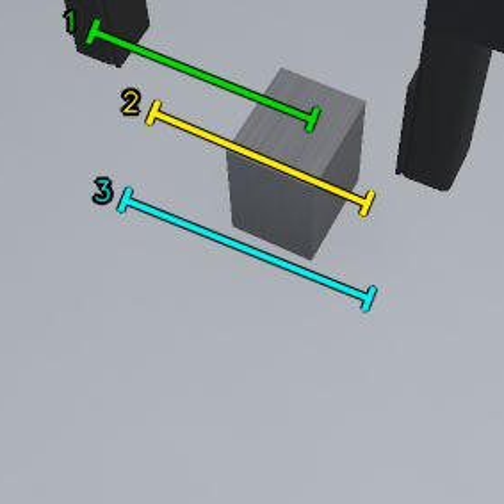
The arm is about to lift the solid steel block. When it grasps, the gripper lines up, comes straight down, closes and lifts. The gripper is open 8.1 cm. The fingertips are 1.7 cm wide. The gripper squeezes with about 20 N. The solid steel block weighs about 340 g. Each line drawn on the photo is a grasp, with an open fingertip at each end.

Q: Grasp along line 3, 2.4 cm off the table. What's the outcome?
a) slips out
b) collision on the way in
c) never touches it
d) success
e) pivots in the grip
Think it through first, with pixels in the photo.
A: Open fingertips: (125, 200) and (369, 298)
Way in: clear.
Between the pads: nothing. They close 0.9 cm to the side of it.
Answer: c
